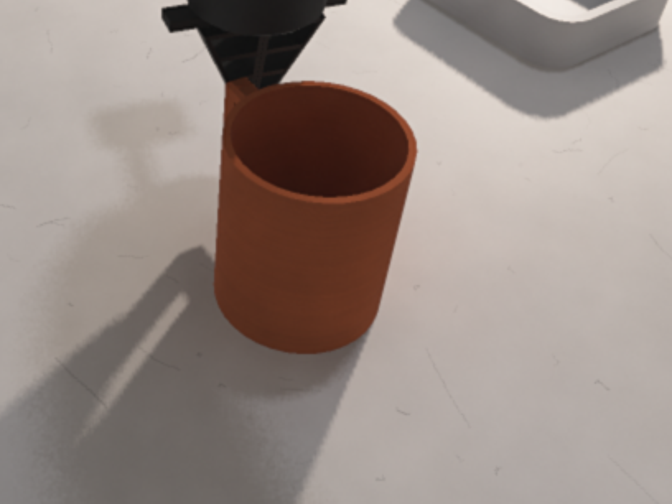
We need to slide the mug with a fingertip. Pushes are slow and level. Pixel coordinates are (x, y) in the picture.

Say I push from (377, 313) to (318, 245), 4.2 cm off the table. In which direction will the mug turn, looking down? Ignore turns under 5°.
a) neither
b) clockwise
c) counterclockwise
a
